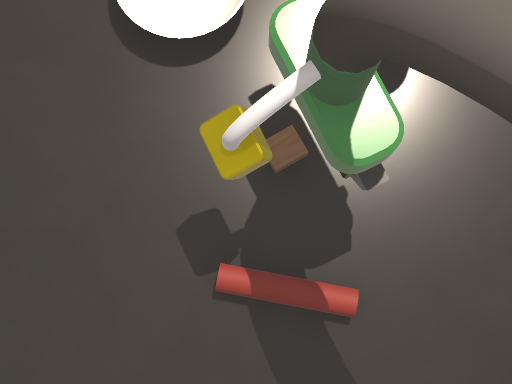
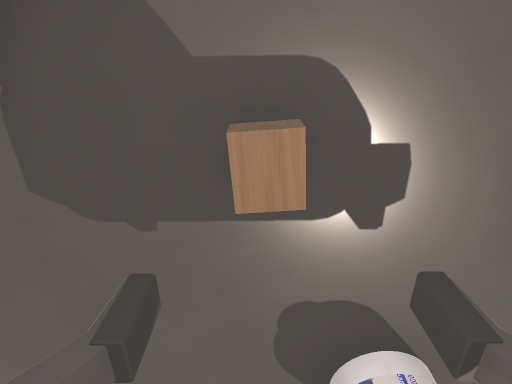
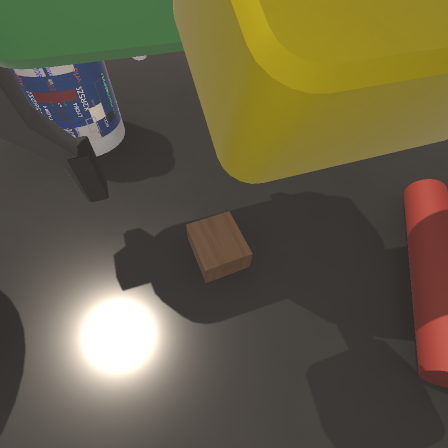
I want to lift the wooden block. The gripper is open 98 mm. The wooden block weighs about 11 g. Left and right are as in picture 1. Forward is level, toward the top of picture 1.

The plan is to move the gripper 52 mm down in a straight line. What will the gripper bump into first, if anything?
The table
